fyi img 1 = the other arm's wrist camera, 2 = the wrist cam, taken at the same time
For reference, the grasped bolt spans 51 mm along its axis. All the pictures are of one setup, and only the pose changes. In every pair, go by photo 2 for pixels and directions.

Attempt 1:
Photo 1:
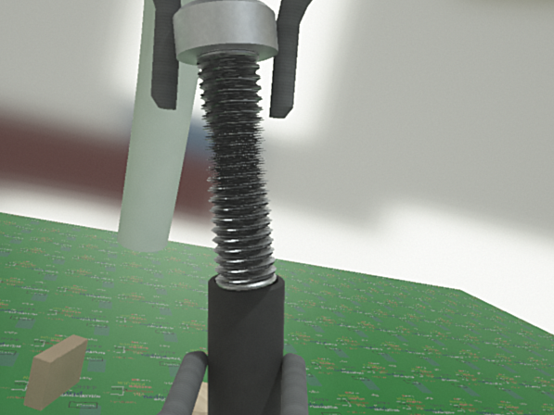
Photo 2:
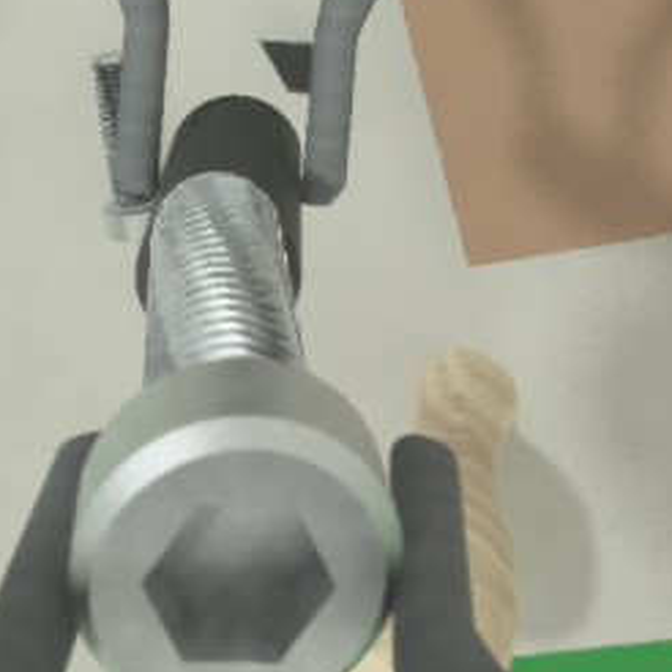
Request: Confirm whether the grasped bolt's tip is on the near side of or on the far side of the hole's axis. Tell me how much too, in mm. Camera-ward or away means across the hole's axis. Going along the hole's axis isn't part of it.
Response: Near side, 5 mm
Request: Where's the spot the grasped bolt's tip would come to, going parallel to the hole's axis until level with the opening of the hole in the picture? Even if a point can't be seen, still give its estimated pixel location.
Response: [216, 225]

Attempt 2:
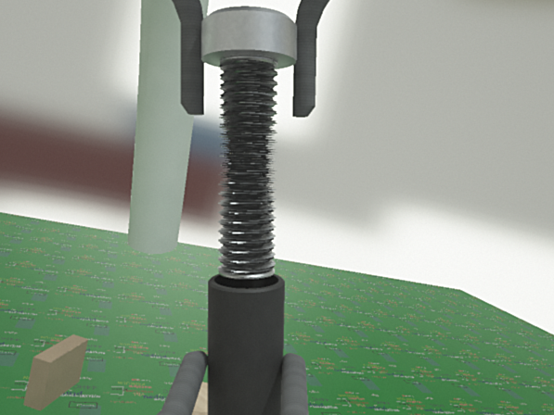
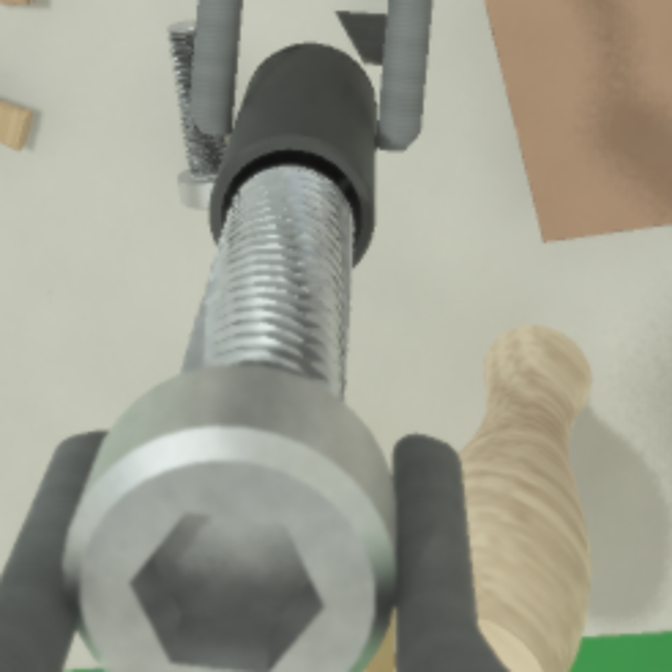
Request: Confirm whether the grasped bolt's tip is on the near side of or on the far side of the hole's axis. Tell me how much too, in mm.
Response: 0 mm
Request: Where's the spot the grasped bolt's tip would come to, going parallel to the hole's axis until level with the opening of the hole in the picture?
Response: [291, 216]

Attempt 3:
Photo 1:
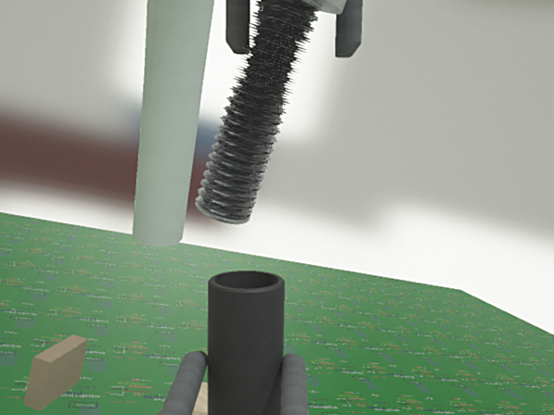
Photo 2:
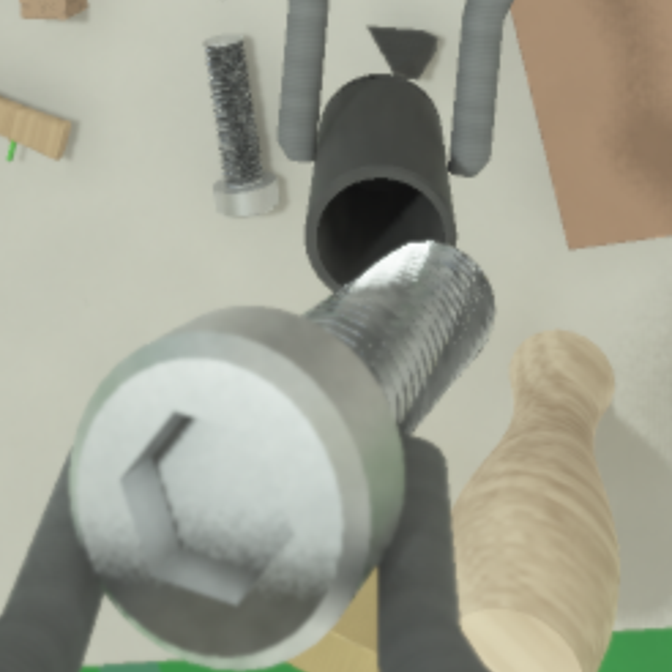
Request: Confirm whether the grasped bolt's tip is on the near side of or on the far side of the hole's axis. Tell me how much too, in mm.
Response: 0 mm
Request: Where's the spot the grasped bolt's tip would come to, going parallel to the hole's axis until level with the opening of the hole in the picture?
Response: [429, 241]
